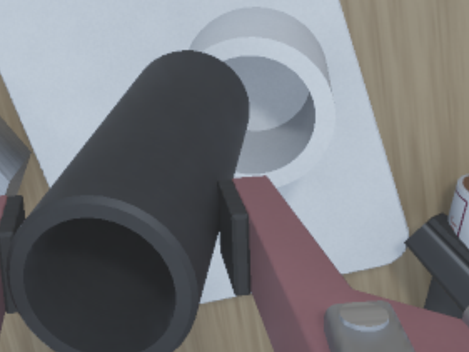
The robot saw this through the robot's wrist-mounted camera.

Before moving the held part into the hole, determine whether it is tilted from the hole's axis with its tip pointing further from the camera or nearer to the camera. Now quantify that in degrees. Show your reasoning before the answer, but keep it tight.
If it were straight, the held part would be seen about 21° from end-on
It's seen about 21° from end-on
Its tail end leans 21 - 21 = 0°
Answer: 0 deg
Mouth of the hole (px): (250, 116)
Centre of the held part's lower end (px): (189, 108)
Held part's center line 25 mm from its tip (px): (167, 150)
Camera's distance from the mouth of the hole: 17.2 cm
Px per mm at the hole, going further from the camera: 4.2
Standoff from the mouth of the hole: 2.3 mm
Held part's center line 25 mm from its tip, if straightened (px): (174, 153)
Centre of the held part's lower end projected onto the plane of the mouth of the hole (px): (190, 104)
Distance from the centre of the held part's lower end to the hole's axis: 13.4 mm
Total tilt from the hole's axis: 3 deg
